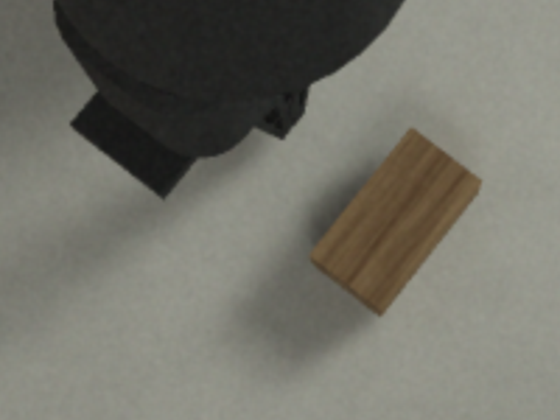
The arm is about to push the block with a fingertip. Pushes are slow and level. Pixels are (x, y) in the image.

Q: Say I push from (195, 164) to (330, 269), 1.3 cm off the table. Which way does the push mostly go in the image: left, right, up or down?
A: right

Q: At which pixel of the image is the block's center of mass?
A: (395, 223)

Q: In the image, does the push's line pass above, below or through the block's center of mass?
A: Below it

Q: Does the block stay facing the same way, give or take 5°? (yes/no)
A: no
